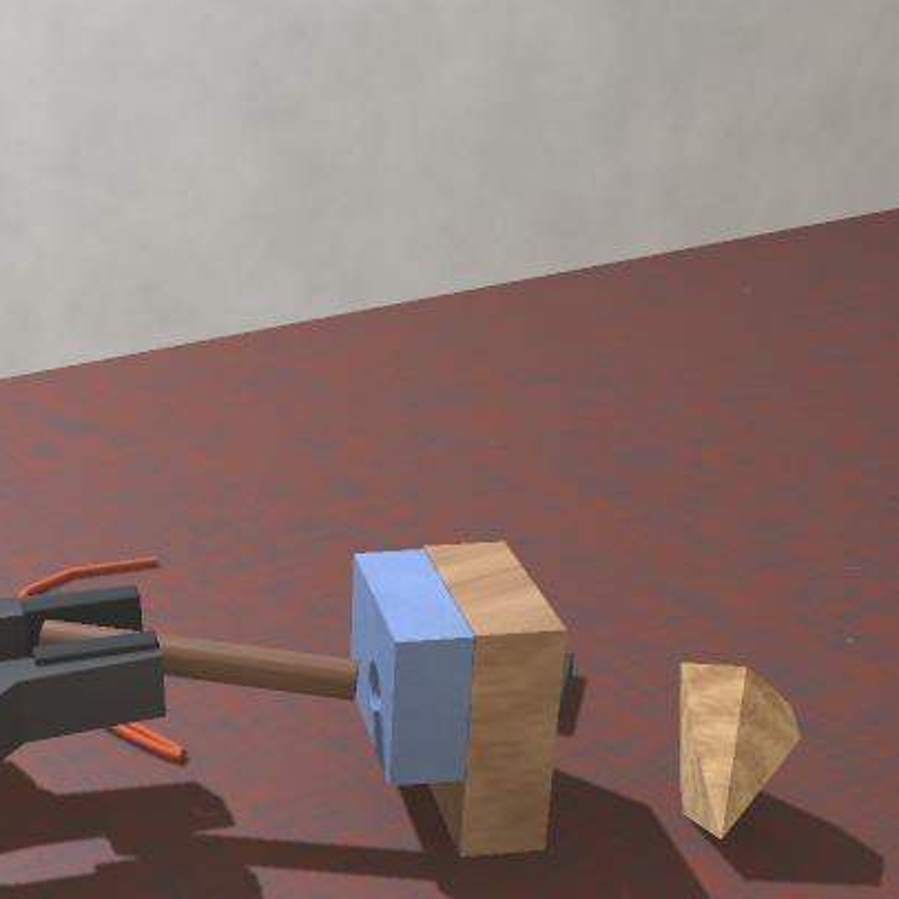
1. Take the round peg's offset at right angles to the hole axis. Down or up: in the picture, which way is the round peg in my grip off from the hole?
up
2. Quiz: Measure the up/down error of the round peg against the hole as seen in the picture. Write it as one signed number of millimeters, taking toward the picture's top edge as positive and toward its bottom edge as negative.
+2 mm
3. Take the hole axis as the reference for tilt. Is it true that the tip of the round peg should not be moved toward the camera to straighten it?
Yes
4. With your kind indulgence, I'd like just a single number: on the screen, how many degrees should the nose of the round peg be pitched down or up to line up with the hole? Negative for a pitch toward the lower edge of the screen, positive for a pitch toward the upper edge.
+12°
